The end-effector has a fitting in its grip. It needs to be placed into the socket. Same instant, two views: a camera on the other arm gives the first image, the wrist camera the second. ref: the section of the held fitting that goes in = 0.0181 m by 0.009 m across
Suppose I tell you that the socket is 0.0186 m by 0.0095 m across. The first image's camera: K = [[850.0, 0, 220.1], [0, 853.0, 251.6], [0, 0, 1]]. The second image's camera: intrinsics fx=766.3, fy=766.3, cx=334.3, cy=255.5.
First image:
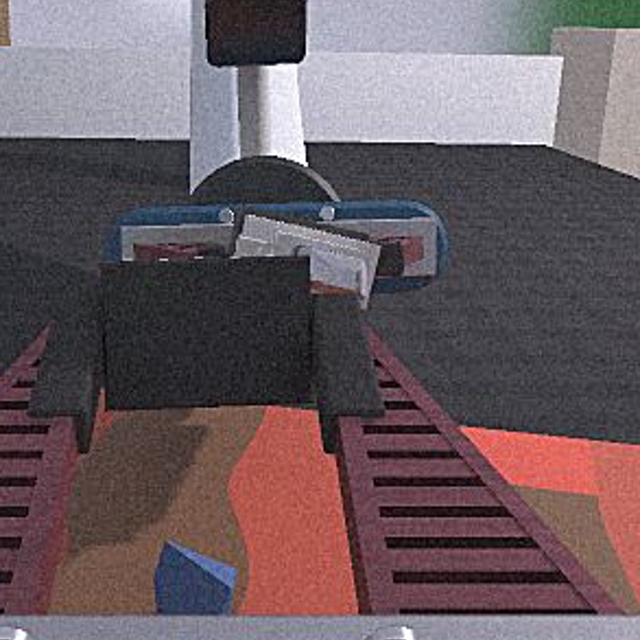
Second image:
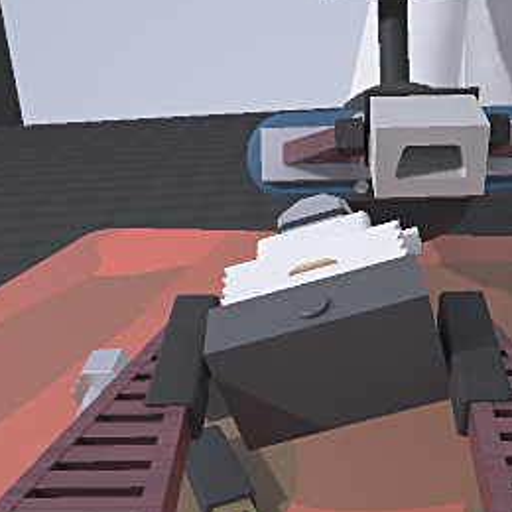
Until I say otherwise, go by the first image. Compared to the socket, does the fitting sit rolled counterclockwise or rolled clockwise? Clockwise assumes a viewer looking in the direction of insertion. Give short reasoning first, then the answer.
Across its leading end, its midline runs from (338, 286) to (342, 268)
Matched to the socket, that would run from (340, 286) to (340, 268)
So it's rolled about 15° counterclockwise
Final answer: counterclockwise
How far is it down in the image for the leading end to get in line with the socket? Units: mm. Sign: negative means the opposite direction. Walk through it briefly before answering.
Leading end at (340, 277), socket at (203, 312)
Gap along the axis ≈ 26.8 mm
Pushed straight in, it lands at (369, 291)
Its miss has a component of 20.5 px up in the image
Scale that way ≈ 5.55 px/mm
Offset = 20.5 / 5.55 = 3.7 mm
Final answer: +3.7
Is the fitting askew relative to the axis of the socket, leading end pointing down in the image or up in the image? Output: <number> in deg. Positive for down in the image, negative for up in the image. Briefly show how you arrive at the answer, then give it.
Leading end at (340, 277)
50 mm back along its center line: (297, 257)
If it were straight, that would be at (305, 261)
The difference has a component of 3.7 px up in the image
At about 3.7 px/mm, that's 3.7 / 3.7 = 1.0 mm
Its rear end leans asin(1.0 / 50) = 1° that way, so its leading end points down in the image
Final answer: +1
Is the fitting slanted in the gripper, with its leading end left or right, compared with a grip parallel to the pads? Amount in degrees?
4° right
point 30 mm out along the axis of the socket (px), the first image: (199, 294)
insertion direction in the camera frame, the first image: [0.05, 0.06, -1.00]
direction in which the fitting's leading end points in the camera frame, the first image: [0.10, 0.08, -0.99]
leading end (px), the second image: (314, 204)
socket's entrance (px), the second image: (431, 162)
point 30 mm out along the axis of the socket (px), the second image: (449, 218)
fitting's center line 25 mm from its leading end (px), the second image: (320, 261)
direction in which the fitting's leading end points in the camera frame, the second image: [-0.07, -0.50, 0.86]
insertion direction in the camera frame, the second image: [-0.03, -0.52, 0.85]
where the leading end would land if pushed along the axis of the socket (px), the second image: (313, 154)
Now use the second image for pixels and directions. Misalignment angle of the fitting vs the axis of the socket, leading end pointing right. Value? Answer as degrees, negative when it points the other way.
-3
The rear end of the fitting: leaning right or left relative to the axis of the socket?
right
